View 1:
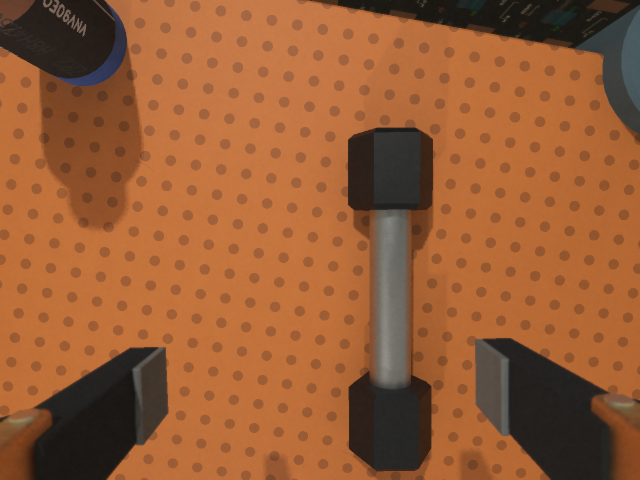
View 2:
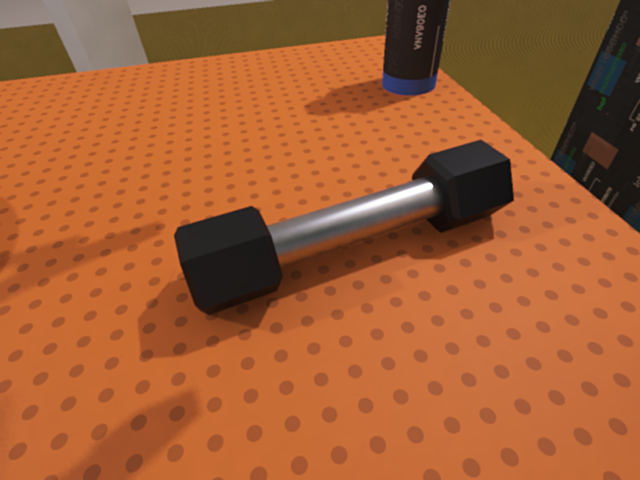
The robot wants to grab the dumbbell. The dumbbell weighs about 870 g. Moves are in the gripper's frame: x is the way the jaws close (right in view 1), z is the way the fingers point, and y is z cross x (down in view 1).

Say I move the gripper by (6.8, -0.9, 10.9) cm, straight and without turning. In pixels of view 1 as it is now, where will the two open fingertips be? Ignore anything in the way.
(359, 289) and (527, 284)

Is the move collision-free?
Yes.

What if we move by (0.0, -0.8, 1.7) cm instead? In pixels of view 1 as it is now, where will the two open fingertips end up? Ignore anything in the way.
(183, 338) and (456, 331)

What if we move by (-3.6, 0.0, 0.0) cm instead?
(48, 383) and (355, 375)

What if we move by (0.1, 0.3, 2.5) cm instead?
(193, 364) and (452, 357)

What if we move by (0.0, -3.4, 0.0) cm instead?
(163, 269) and (473, 261)
